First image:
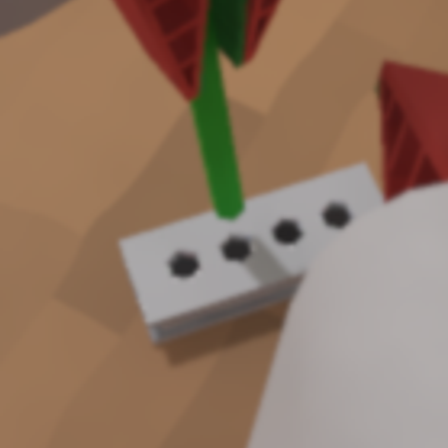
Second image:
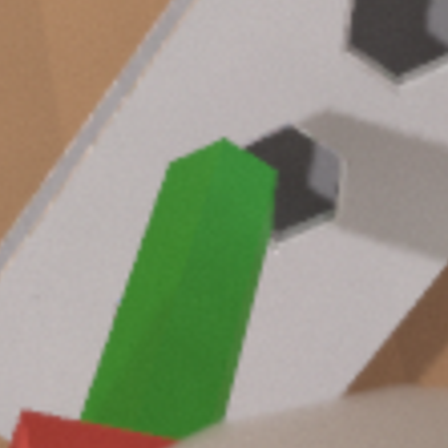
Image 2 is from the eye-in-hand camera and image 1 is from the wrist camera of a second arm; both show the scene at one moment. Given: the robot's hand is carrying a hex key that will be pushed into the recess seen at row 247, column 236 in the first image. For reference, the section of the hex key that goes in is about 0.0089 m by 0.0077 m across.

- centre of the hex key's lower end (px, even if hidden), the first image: [229, 209]
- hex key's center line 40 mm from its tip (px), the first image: [210, 112]
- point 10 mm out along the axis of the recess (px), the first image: [235, 228]
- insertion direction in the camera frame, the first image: [0.00, 0.47, 0.88]
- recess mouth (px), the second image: [284, 187]
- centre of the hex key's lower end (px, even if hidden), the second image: [221, 193]
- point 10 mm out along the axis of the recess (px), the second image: [283, 233]
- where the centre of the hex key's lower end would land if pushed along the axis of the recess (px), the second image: [225, 143]
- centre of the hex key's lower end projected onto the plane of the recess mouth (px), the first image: [230, 230]
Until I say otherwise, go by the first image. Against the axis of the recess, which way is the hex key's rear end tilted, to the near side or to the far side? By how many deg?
far side, 1.8°
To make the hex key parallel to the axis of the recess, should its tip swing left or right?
left
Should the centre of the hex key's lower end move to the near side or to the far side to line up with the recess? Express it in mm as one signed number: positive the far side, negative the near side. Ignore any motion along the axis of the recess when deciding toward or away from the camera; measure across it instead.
-5.5
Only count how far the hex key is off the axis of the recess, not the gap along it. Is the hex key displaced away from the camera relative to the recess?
Yes
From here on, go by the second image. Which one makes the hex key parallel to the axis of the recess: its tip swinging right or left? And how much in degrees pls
left, 4.4°
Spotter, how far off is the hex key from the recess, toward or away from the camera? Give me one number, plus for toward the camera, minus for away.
+3.3 mm
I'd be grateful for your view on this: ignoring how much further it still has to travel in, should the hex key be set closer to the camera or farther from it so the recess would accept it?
farther
